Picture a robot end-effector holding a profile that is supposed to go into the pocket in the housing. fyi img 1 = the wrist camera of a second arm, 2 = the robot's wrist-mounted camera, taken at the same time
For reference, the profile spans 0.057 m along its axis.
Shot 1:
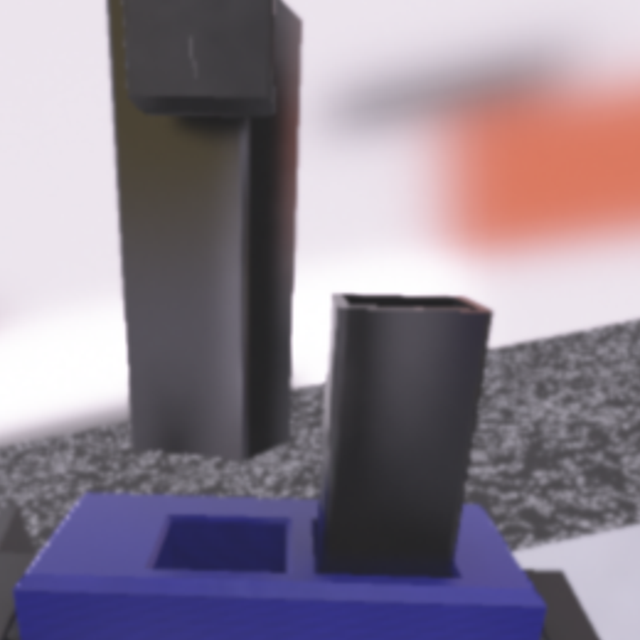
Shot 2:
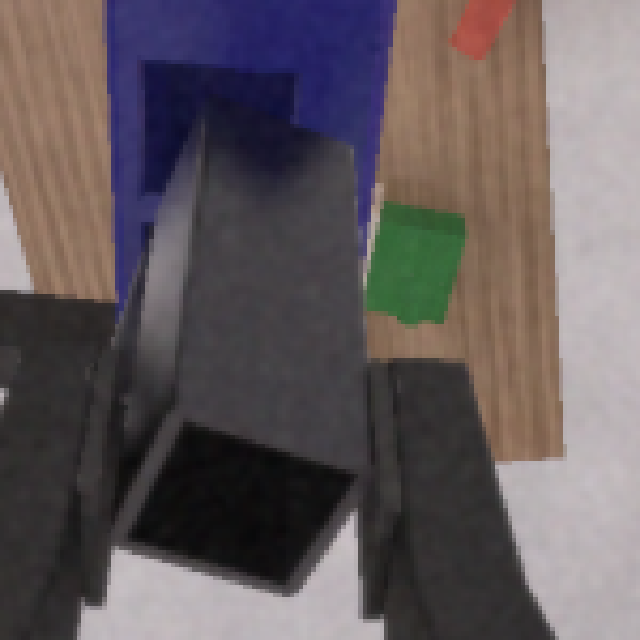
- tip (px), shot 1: (213, 443)
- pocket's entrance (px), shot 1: (224, 541)
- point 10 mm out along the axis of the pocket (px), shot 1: (223, 482)
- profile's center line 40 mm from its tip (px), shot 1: (210, 156)
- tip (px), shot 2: (252, 185)
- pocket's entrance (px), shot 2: (216, 139)
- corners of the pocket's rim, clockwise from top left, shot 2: (142, 64), (295, 77), (286, 210), (145, 197)
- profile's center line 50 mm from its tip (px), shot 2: (240, 456)
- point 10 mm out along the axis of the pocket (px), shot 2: (206, 177)
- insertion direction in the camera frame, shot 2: [0.14, -0.67, 0.73]
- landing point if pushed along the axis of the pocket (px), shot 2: (265, 130)
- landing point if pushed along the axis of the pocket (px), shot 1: (215, 525)

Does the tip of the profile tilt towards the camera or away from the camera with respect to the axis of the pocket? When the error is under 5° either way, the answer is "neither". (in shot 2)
neither

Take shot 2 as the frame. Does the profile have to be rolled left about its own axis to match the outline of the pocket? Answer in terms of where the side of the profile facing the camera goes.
yes

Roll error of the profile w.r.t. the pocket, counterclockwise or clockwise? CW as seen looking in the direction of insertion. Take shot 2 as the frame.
clockwise

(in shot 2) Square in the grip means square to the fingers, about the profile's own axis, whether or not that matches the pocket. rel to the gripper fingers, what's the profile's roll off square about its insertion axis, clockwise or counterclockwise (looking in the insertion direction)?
clockwise

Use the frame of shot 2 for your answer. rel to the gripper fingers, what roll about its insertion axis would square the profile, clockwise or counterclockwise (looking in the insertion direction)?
counterclockwise

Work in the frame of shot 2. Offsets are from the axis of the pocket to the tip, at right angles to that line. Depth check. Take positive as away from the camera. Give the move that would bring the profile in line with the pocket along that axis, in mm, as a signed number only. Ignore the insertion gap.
+3

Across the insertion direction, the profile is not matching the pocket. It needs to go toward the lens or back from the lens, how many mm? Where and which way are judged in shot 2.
Back from the lens, 3 mm.

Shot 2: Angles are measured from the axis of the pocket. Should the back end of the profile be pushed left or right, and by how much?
Left, 5°

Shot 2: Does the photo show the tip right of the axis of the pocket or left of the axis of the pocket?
right

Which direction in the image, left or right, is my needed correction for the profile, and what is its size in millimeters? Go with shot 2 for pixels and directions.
Left, 6 mm

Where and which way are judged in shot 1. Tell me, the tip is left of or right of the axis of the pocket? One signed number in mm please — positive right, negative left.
-1

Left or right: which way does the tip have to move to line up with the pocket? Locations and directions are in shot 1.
right
